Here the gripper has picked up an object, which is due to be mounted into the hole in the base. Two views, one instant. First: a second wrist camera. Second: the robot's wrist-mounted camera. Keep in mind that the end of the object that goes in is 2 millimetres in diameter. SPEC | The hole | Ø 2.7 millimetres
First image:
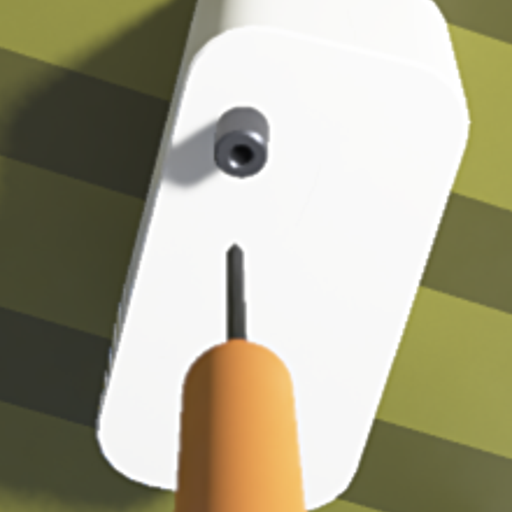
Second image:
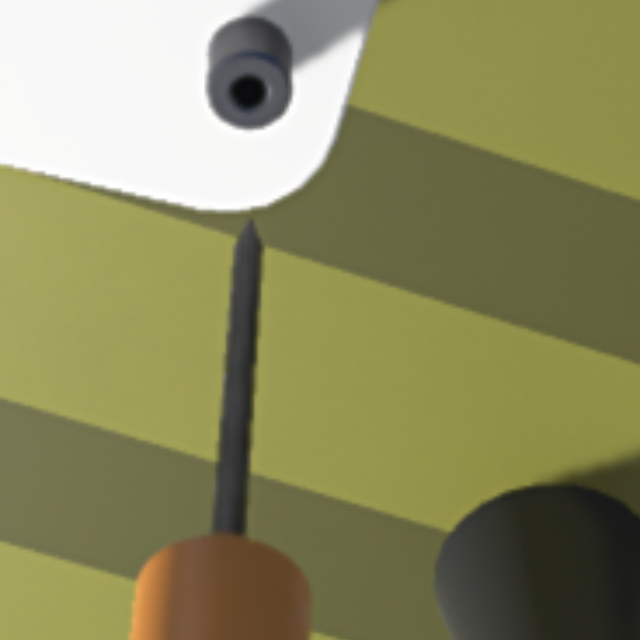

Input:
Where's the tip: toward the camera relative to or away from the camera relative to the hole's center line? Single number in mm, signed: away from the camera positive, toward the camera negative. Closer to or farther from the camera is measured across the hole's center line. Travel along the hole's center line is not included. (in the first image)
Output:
-0.1
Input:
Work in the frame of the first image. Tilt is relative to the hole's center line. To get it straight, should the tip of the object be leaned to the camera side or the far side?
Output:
Lean it 9.9° to the camera side.
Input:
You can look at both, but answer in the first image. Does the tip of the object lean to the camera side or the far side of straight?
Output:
It leans to the far side, by 9.9°.
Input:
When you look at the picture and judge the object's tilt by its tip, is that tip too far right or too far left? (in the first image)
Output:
The tip is too far left.
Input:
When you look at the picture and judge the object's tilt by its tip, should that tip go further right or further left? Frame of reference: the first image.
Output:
The tip should go further right.
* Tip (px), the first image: (234, 243)
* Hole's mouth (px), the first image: (241, 156)
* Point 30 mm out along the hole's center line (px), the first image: (230, 303)
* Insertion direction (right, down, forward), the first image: [-0.01, -0.34, 0.94]
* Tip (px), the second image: (250, 220)
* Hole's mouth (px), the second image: (249, 93)
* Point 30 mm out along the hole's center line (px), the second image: (251, 304)
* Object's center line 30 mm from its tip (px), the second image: (226, 566)
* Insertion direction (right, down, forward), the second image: [0.00, -0.43, 0.90]
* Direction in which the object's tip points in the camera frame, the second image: [0.04, -0.57, 0.82]
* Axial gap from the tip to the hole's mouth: 19.2 mm
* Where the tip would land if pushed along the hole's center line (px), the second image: (249, 94)
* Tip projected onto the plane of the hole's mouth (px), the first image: (241, 155)
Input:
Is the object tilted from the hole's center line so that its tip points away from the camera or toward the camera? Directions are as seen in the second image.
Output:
Toward
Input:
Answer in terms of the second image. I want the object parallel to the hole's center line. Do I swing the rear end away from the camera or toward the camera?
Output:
Toward
